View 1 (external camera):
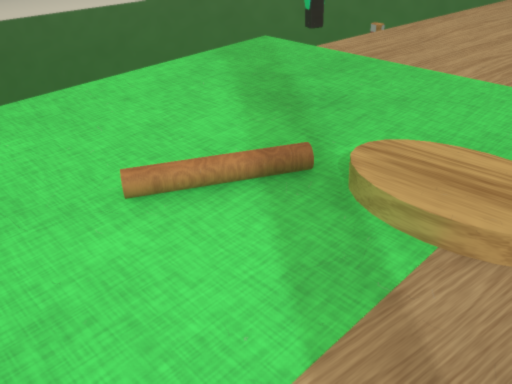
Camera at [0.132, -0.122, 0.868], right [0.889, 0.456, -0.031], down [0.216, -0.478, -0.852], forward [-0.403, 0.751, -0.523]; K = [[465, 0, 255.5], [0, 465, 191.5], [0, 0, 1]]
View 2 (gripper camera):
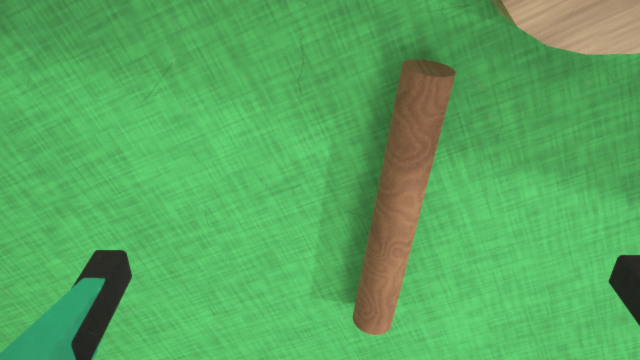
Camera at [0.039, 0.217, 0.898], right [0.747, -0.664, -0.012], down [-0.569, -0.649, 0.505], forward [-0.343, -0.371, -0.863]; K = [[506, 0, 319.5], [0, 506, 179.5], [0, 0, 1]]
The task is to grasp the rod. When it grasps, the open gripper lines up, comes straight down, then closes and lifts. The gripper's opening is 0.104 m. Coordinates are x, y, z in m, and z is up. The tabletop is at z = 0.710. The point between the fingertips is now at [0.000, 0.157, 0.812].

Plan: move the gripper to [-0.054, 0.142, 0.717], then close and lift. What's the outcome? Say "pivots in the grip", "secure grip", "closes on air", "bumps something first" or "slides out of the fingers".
bumps something first

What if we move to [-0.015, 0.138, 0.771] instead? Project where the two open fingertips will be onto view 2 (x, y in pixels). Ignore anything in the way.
[194, 239] and [529, 242]

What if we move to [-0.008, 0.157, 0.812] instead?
[109, 281] and [579, 285]

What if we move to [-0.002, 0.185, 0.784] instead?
[75, 125] and [500, 128]

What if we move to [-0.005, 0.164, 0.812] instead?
[91, 254] and [578, 259]

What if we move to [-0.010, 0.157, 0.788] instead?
[139, 221] and [531, 225]
